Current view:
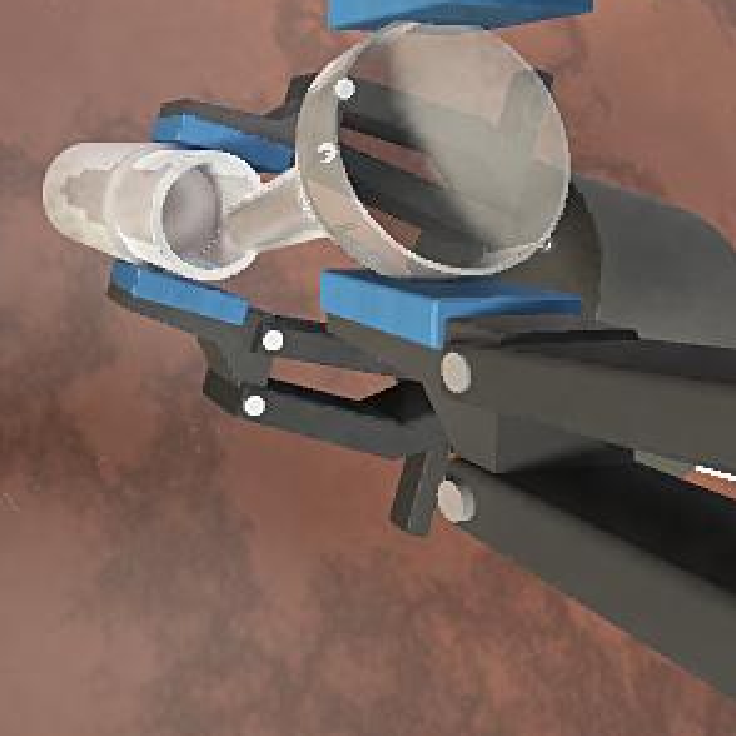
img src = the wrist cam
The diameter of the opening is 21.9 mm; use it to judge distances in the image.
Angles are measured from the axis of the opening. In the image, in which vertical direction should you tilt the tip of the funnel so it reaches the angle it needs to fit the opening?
Up
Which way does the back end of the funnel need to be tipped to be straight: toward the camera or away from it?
The back end needs to be tipped away from the camera.
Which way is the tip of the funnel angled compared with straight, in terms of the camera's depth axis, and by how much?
Away from the camera, 4°
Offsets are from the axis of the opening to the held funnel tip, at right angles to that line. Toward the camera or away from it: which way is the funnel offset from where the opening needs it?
Away
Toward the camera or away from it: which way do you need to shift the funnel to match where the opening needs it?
Toward
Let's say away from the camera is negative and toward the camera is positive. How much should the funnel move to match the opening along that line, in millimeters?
+8.3 mm
